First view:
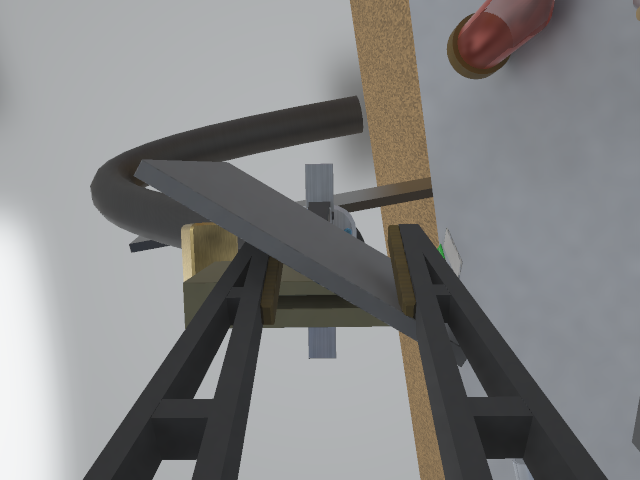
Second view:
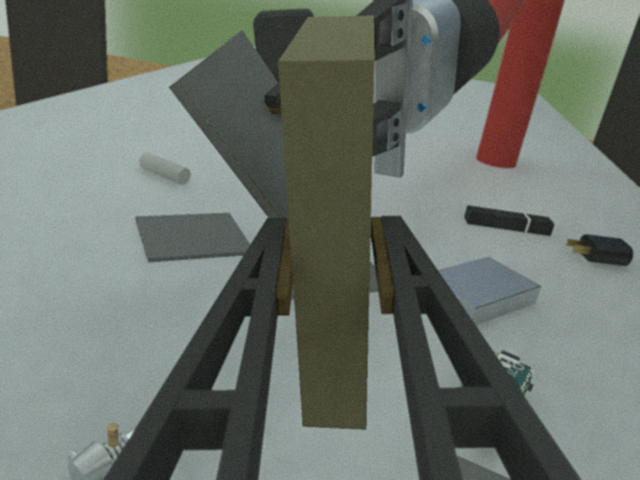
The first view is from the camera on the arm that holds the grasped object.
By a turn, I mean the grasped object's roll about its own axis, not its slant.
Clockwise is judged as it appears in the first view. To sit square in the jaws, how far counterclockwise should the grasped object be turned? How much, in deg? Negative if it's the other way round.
+32
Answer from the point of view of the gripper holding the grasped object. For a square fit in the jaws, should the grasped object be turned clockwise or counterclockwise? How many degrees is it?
32° counterclockwise
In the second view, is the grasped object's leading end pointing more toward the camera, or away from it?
toward
